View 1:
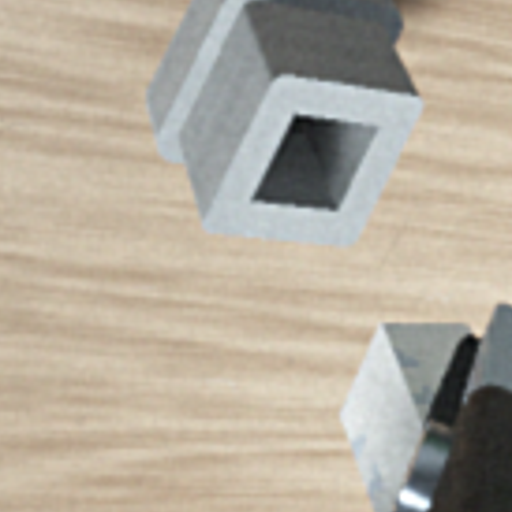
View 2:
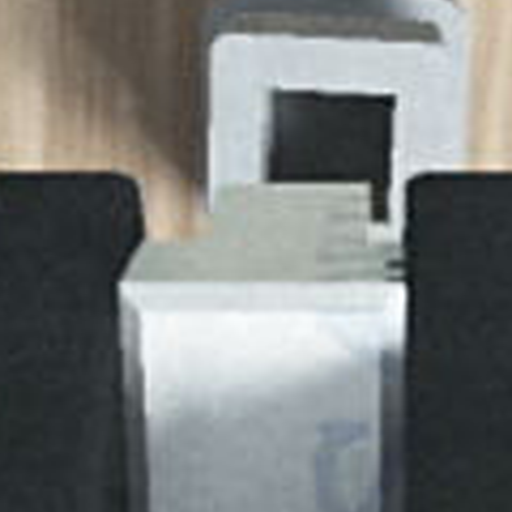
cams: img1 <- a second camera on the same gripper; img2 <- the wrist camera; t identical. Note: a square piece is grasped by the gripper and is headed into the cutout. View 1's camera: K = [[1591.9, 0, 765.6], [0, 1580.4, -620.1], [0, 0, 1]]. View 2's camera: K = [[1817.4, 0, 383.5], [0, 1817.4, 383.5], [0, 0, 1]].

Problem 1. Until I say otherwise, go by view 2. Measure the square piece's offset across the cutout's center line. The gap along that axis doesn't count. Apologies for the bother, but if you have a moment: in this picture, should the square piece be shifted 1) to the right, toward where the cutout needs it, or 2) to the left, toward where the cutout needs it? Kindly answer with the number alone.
1
